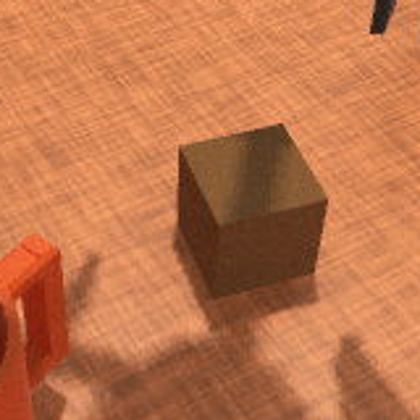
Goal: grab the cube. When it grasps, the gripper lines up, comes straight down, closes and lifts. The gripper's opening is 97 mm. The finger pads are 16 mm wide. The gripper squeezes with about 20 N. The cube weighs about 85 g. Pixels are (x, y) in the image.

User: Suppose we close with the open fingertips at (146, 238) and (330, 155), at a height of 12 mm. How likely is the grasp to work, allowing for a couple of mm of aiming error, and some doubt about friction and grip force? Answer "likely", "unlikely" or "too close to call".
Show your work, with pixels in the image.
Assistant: Way in: clear.
The fingers overlap it by 33 mm from their tips.
Width at the pads: 48 mm
Once gripped, the pads press on it about 5° from head-on.
Weight: about 85 g
Center of mass: (248, 210), 18 mm horizontally from the middle of where it's gripped
The pads can hold that.
Answer: likely
